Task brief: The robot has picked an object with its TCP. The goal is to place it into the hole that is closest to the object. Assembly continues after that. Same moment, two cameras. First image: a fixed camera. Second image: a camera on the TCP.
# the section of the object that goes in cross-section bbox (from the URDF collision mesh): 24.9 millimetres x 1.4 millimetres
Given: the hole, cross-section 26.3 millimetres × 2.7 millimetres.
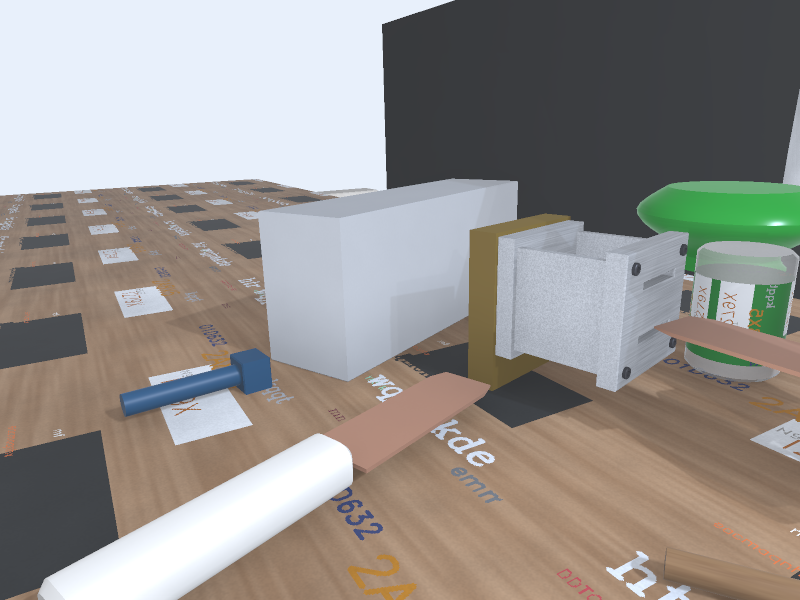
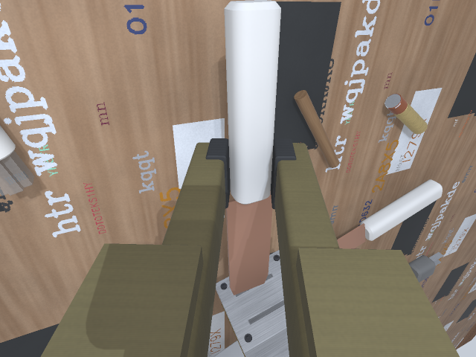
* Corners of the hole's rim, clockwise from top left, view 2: [234, 292], [270, 272], [272, 276], [236, 296]
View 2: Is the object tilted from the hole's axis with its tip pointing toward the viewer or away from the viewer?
Toward
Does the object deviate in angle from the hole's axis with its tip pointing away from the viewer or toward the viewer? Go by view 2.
Toward
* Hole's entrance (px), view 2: [253, 284]
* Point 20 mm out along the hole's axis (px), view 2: [248, 266]
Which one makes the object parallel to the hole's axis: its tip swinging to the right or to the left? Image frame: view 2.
Right
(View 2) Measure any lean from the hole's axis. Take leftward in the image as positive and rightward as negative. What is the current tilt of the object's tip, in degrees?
12°
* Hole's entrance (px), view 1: [654, 332]
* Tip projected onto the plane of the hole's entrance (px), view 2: [250, 292]
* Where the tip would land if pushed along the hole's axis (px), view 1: [660, 319]
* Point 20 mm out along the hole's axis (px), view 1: [713, 345]
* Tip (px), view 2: [249, 288]
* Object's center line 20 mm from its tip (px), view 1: [726, 337]
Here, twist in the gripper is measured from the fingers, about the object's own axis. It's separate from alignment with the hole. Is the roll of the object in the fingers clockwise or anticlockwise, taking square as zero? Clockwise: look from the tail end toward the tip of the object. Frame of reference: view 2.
Anticlockwise
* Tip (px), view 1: [672, 321]
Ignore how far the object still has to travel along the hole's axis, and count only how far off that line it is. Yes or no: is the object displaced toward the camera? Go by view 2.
Yes
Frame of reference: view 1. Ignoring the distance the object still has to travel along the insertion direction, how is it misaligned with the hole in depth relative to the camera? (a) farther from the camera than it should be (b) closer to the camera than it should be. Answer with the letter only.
a
